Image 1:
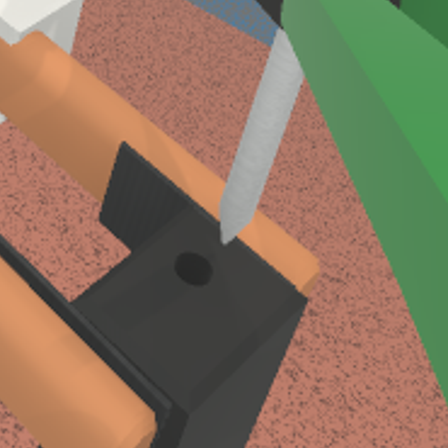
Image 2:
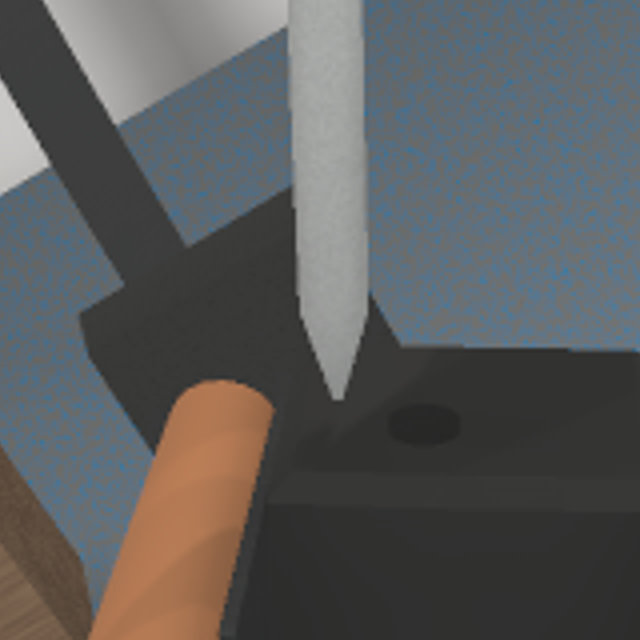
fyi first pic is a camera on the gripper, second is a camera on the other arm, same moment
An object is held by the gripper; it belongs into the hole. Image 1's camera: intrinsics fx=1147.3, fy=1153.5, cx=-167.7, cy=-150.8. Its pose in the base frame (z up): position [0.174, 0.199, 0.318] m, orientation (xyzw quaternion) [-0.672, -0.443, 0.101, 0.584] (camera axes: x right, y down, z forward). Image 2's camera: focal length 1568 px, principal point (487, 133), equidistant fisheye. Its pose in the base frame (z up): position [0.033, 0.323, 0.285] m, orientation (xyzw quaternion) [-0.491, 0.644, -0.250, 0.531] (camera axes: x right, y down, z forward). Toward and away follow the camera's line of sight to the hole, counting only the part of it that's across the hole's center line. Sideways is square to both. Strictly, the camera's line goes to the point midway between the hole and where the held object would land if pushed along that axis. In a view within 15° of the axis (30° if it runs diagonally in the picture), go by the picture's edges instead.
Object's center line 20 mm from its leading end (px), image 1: (256, 150)
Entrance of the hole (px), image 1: (193, 268)
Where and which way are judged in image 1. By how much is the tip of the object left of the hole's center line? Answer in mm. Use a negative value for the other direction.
-2.8
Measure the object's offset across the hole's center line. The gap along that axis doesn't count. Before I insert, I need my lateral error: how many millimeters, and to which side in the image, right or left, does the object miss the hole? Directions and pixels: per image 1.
2.8 mm, right
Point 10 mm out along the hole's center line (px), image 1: (207, 225)
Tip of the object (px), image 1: (224, 242)
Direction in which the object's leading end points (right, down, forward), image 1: [-0.02, 0.82, 0.58]
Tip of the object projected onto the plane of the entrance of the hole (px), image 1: (222, 249)
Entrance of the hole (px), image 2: (424, 424)
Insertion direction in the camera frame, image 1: [-0.01, 0.81, 0.58]
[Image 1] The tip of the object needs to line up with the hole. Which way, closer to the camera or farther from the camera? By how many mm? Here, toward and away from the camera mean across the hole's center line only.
5.4 mm closer
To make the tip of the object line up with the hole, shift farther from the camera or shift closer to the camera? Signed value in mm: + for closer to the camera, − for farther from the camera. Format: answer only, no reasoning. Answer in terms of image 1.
5.4
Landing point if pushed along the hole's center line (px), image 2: (338, 417)
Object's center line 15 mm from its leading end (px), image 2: (330, 201)
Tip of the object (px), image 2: (337, 398)
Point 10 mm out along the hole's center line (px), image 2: (424, 297)
